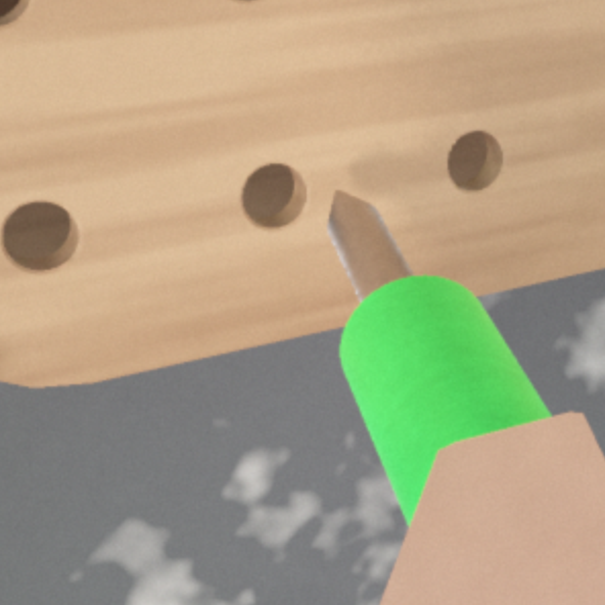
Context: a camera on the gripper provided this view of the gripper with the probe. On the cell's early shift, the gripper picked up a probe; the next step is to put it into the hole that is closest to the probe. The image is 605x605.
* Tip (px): [338, 193]
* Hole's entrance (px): [276, 196]
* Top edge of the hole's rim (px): [272, 164]
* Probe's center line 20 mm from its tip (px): [380, 274]
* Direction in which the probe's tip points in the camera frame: [-0.36, -0.51, 0.78]
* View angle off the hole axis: 24°

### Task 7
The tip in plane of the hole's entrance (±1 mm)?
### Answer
No
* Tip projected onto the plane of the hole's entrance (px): [307, 172]

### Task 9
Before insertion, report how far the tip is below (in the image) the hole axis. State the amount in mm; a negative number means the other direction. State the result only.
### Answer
-2.3

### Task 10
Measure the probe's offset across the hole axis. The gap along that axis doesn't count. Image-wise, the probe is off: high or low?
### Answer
High

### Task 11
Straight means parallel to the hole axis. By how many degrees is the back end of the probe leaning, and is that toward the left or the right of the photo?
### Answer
10°, toward the left.

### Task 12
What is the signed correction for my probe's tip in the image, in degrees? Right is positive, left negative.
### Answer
-10°

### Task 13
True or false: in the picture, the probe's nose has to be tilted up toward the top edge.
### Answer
False

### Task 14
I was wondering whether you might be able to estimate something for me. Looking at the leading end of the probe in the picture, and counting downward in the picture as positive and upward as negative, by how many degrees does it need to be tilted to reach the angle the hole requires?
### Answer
+7°
